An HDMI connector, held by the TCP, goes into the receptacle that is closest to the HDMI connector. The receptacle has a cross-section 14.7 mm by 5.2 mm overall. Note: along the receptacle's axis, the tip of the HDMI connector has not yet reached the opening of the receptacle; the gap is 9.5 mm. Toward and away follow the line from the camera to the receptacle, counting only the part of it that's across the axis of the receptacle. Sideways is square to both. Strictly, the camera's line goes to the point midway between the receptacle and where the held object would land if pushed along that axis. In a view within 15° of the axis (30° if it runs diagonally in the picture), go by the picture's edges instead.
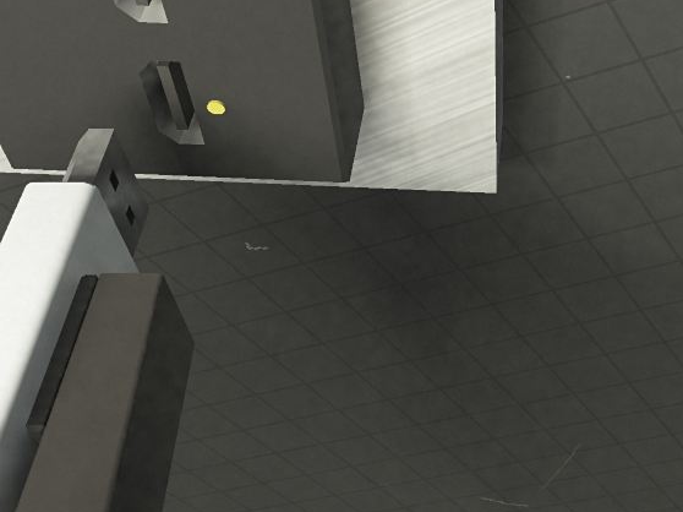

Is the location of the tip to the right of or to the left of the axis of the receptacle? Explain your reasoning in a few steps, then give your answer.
Tip at [113, 168], receptacle at [170, 104]
Gap along the axis ≈ 9.5 mm
Pushed straight in, it lands at [137, 105]
Its miss has a component of 30.6 px to the left
Scale that way ≈ 8.96 px/mm
Offset = 30.6 / 8.96 = 3.4 mm
Answer: Left
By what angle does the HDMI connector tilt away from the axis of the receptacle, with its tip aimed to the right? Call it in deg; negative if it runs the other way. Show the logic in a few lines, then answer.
Tip at [113, 168]
30 mm back along its center line: [19, 416]
If it were straight, that would be at [15, 418]
The difference has a component of 2.4 px to the right
At about 11.45 px/mm, that's 2.4 / 11.45 = 0.2 mm
Its tail end leans asin(0.2 / 30) = 0° that way
Answer: 0
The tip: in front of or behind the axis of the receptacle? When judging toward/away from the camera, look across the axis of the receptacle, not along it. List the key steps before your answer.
Tip at [113, 168], receptacle at [170, 104]
Gap along the axis ≈ 9.5 mm
Pushed straight in, it lands at [137, 105]
Its miss has a component of 11.7 px away from the viewer
Scale that way ≈ 5.3 px/mm
Offset = 11.7 / 5.3 = 2.2 mm
Answer: Behind
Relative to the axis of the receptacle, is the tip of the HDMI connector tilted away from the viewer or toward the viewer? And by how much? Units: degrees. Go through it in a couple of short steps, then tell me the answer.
Tip at [113, 168]
30 mm back along its center line: [19, 416]
If it were straight, that would be at [15, 418]
The difference has a component of 2.9 px toward the viewer
At about 4.59 px/mm, that's 2.9 / 4.59 = 0.6 mm
Its tail end leans asin(0.6 / 30) = 1° that way, so its tip points away from the viewer
Answer: Away, 1°
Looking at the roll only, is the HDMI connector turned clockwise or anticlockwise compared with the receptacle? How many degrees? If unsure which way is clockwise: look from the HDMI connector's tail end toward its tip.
Anticlockwise, 3°
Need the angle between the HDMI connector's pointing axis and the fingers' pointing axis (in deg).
0°
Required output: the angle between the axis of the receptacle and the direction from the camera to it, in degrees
52°
